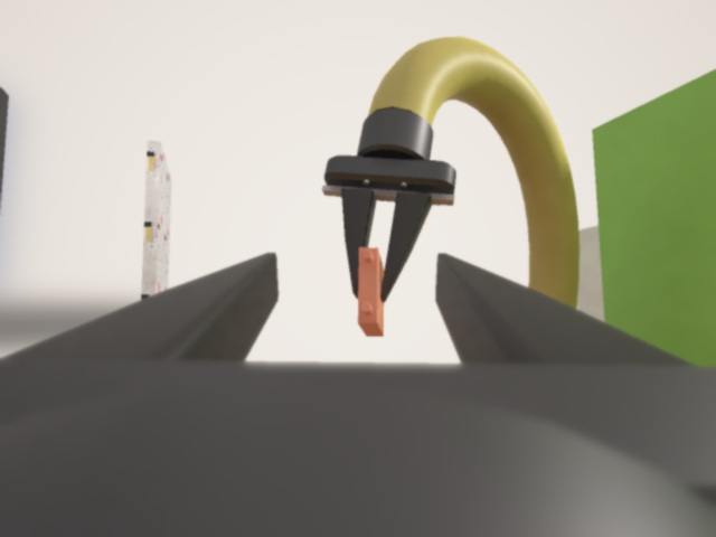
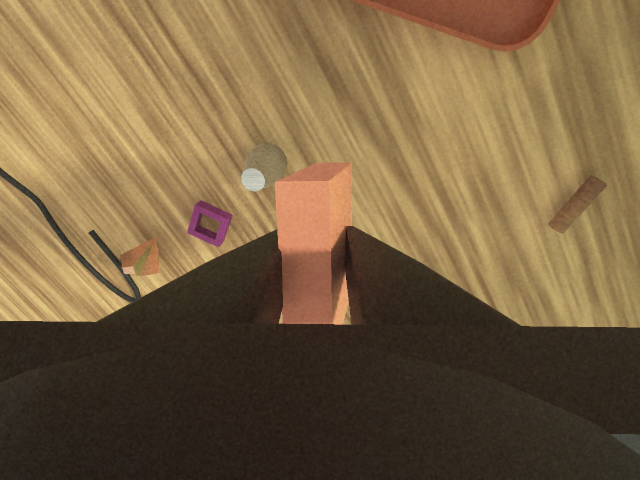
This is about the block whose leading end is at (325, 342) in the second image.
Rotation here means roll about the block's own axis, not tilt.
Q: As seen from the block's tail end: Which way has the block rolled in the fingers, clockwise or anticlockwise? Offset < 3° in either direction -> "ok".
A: clockwise
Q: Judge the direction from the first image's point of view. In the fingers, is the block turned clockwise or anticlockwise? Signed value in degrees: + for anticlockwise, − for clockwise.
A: 9
